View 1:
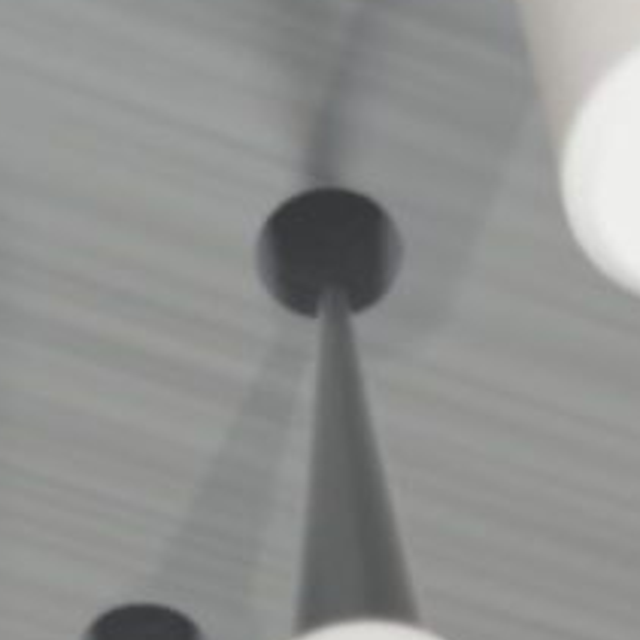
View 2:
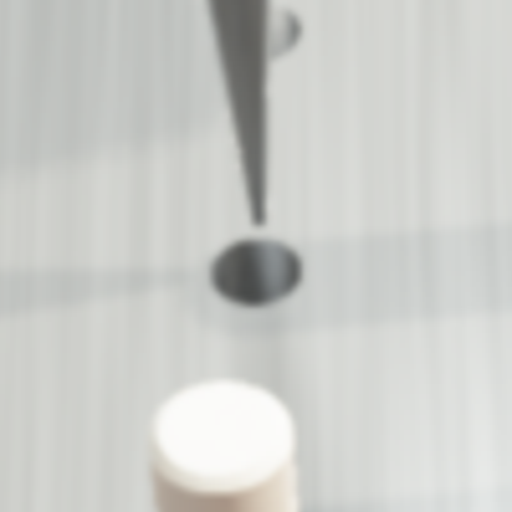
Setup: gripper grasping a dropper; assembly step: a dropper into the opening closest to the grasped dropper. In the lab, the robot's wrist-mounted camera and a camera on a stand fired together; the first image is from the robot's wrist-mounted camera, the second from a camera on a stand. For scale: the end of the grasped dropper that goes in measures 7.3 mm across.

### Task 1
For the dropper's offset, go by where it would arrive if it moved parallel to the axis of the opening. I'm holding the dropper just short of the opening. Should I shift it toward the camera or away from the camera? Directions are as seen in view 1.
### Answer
I should shift it away from the camera.

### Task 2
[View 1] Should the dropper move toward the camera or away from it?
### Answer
away

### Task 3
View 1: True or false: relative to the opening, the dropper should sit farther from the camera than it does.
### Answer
True
